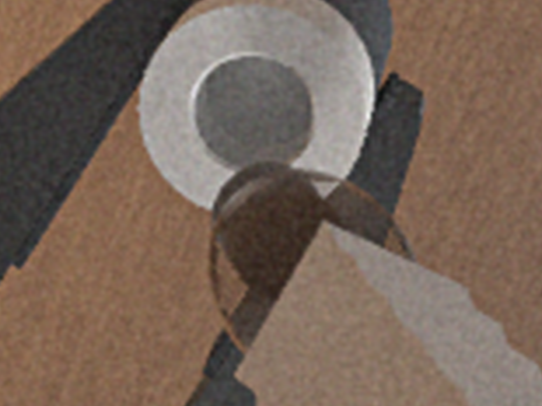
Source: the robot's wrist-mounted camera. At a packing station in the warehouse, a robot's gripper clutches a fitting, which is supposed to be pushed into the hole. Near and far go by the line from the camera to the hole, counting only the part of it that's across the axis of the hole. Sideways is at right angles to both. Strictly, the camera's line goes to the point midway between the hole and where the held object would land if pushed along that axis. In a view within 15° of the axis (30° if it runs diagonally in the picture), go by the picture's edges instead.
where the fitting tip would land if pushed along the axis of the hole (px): (272, 178)

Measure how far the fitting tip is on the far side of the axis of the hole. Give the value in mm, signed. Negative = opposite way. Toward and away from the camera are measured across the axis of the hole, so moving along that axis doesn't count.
4.3

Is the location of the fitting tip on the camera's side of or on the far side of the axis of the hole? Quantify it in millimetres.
far side, 4.3 mm
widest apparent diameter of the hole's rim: 120 px
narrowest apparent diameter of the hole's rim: 111 px
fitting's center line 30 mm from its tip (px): (386, 375)
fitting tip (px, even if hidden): (260, 207)
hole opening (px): (252, 113)

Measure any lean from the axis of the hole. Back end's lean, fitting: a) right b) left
a

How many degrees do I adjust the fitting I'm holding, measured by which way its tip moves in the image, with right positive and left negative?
20.9°
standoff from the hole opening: 6.0 mm
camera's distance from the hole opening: 15.5 cm
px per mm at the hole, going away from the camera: 12.4
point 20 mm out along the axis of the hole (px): (206, 211)
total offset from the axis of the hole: 5.4 mm
